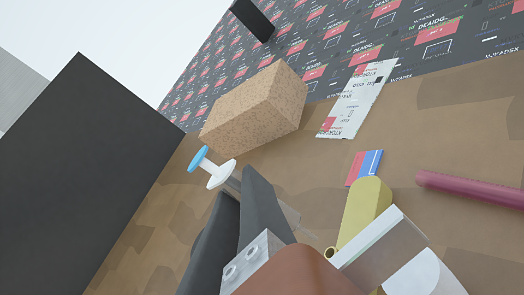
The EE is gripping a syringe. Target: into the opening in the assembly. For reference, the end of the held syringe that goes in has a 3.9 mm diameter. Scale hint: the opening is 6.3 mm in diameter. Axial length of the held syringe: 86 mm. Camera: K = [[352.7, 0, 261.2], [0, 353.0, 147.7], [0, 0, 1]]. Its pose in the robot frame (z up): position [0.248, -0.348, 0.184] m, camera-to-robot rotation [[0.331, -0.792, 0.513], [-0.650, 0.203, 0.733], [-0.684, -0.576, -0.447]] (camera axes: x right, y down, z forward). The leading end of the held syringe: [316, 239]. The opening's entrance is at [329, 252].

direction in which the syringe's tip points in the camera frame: [0.77, 0.57, 0.29]

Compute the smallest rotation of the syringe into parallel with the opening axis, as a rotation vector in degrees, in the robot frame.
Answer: [10, -3, 0]
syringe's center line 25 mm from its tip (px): [284, 217]

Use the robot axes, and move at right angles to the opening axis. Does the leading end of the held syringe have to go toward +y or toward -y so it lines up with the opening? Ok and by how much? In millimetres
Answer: 7.7 mm -y

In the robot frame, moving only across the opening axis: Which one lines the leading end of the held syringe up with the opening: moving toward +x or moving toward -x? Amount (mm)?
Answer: 5.8 mm -x
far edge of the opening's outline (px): [326, 250]

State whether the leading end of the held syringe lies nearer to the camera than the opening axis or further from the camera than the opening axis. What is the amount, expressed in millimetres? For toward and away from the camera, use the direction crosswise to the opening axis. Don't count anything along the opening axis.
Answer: 9.5 mm further

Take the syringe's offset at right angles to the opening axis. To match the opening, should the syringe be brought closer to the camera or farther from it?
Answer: Closer
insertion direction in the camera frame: [0.68, 0.58, 0.45]
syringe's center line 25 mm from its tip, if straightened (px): [288, 218]
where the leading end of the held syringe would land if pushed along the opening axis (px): [322, 243]

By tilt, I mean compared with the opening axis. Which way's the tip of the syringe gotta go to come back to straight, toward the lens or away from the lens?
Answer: Away

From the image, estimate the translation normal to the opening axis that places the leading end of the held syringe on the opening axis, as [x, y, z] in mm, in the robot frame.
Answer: [-5.8, -7.7, 0.0]
